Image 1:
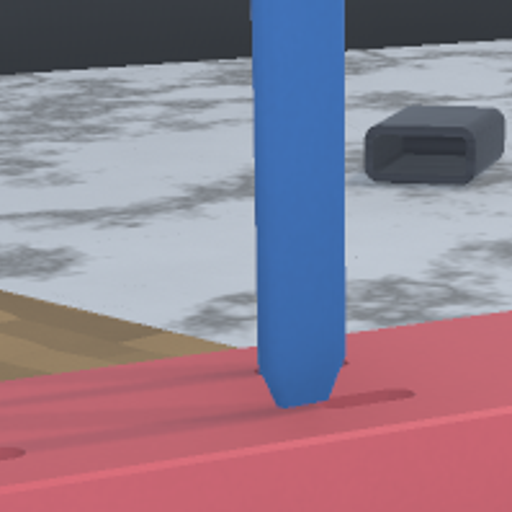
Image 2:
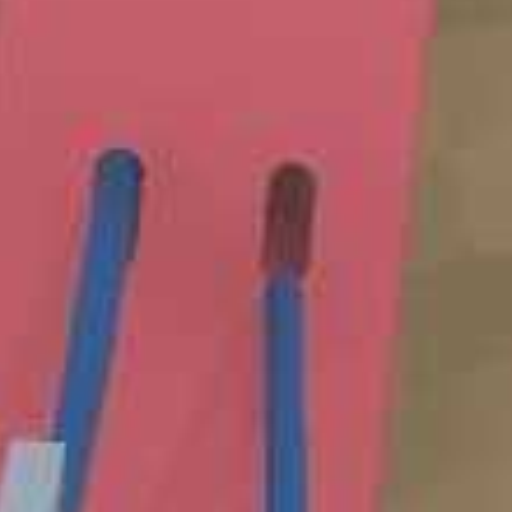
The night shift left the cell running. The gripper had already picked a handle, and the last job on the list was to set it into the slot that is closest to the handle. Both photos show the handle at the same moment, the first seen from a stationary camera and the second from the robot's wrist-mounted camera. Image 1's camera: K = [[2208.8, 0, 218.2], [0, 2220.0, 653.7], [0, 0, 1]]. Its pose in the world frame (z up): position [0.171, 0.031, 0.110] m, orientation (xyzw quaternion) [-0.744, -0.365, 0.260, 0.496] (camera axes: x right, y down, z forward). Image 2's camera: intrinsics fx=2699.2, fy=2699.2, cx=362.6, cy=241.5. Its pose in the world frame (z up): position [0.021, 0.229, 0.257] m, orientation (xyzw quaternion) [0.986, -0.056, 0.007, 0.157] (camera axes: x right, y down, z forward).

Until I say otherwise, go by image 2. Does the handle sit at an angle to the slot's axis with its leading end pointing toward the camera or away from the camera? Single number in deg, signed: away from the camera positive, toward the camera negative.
0
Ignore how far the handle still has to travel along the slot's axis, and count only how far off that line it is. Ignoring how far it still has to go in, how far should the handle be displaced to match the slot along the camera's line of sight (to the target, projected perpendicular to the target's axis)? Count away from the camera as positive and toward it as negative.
-7 mm
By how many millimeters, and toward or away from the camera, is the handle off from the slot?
7 mm away from the camera.
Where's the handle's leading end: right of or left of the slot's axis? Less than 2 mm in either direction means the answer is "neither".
neither
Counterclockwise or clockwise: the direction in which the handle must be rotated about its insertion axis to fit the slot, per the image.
clockwise
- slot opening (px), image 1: (365, 398)
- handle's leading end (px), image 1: (302, 402)
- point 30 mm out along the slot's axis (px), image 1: (365, 75)
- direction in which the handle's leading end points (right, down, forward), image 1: [0.02, 0.93, 0.37]
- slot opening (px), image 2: (288, 225)
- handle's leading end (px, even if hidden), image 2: (284, 310)
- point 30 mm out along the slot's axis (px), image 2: (290, 357)
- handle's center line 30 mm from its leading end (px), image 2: (285, 454)
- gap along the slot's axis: 1 mm
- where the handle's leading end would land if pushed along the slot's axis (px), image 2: (284, 307)
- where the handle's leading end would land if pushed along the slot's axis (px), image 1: (302, 409)
